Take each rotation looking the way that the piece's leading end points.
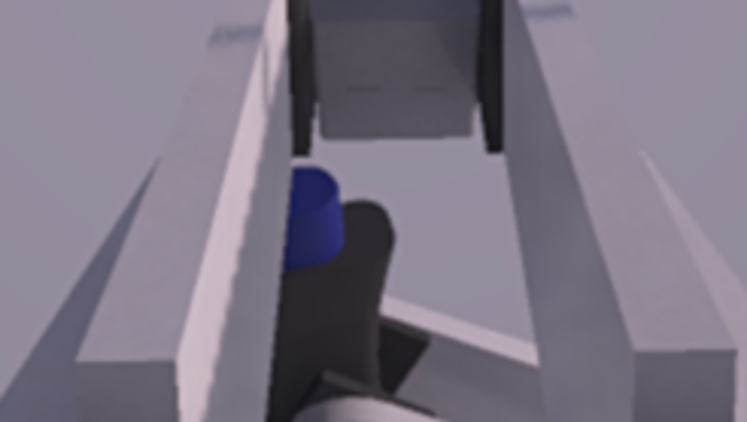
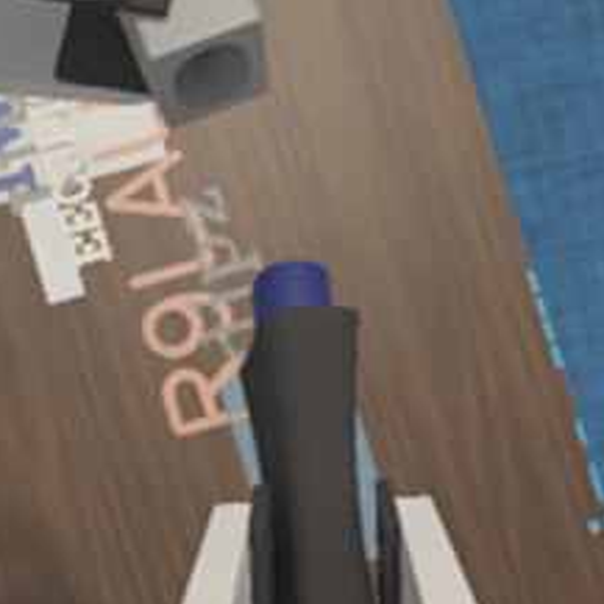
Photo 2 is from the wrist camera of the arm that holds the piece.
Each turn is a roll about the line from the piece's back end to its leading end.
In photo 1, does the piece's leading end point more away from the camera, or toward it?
Toward
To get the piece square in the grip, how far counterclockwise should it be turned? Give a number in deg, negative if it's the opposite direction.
13
